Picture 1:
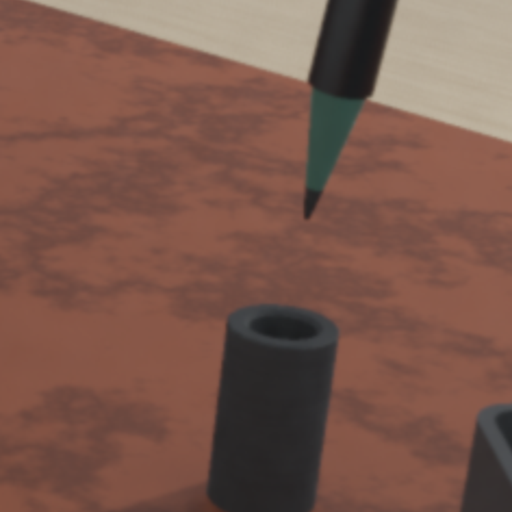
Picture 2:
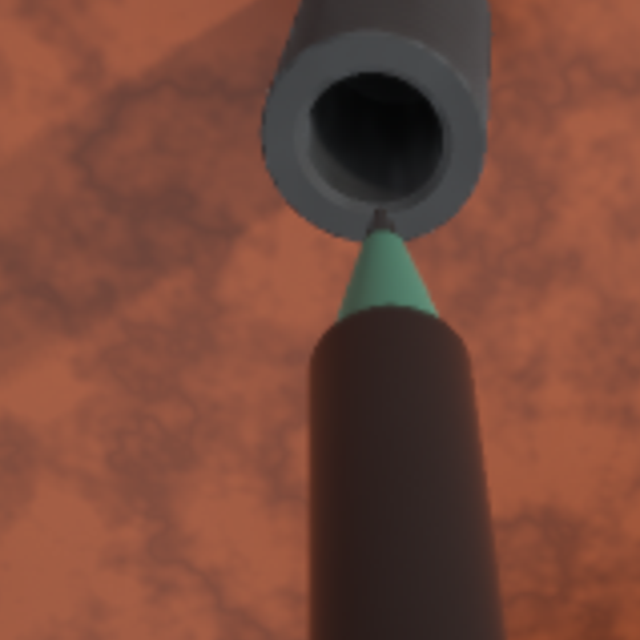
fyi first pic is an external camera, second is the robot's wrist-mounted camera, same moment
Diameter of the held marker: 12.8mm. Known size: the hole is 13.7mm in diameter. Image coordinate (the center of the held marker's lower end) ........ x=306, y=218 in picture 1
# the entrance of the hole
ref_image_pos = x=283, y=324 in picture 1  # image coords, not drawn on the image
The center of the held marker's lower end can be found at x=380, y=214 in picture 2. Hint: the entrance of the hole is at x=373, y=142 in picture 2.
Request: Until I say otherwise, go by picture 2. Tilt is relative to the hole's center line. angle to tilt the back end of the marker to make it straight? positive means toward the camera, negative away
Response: +4°
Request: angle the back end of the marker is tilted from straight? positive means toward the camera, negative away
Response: -4°
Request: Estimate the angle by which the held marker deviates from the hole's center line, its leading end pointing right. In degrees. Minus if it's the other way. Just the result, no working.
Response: -6
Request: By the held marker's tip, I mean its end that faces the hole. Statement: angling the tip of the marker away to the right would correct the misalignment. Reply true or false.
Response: true
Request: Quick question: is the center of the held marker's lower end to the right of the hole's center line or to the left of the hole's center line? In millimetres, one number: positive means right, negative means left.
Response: 1.8
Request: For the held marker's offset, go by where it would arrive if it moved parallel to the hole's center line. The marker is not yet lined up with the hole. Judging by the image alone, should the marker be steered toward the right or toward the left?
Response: Toward the left
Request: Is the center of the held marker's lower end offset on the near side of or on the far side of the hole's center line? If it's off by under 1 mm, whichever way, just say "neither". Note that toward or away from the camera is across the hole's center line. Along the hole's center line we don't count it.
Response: near side
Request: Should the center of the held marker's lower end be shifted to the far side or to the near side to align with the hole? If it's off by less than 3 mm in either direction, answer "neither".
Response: neither
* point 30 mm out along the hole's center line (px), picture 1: x=302, y=180
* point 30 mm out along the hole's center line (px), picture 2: x=350, y=262
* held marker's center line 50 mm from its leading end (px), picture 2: x=401, y=549
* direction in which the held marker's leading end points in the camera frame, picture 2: [-0.14, -0.56, 0.82]
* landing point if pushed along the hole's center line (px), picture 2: x=394, y=131
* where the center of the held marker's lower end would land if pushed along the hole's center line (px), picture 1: x=292, y=322
